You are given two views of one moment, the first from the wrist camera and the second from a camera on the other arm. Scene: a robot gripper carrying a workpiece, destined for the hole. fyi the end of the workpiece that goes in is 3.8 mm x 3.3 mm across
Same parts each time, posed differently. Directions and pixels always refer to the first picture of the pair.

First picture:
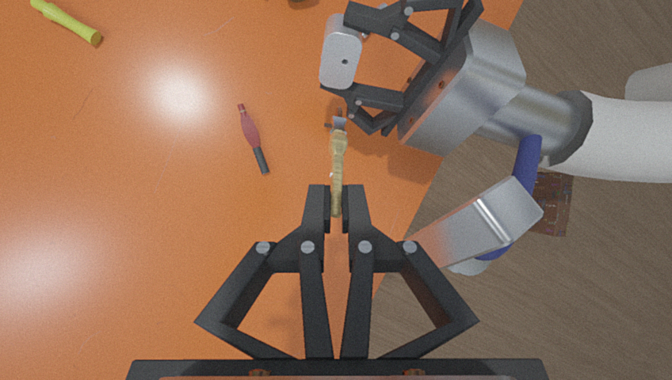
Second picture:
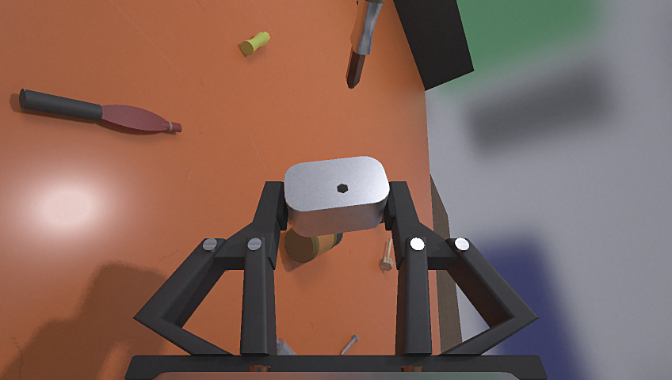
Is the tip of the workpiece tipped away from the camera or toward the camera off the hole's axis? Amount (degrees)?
9° away
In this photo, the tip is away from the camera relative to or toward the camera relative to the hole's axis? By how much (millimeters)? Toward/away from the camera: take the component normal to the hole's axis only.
2.0 mm toward
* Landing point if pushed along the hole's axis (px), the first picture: [341, 59]
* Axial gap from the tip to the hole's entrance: 41.6 mm

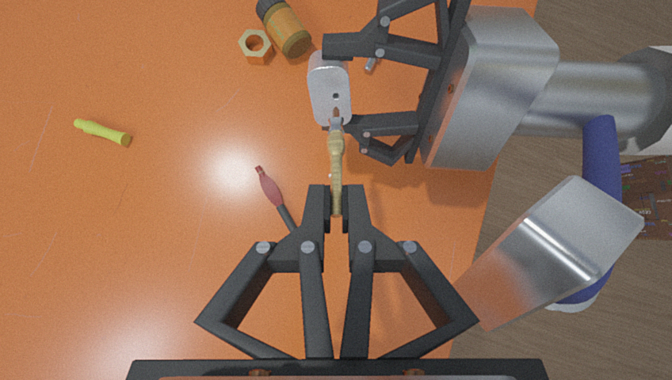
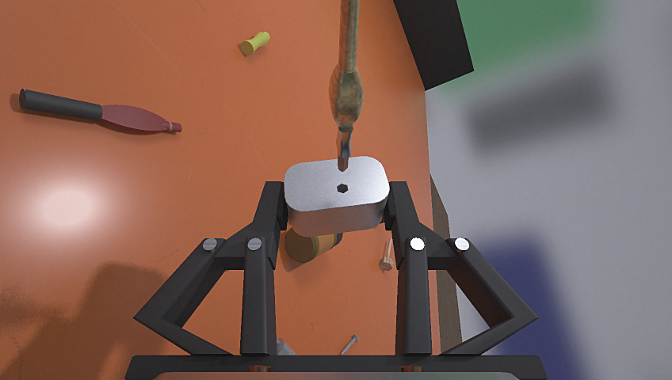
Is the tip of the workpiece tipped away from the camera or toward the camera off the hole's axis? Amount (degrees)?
0°
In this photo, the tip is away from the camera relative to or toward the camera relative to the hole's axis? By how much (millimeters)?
0.2 mm away
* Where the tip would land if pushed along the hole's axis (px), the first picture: [335, 96]
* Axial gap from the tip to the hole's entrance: 10.5 mm
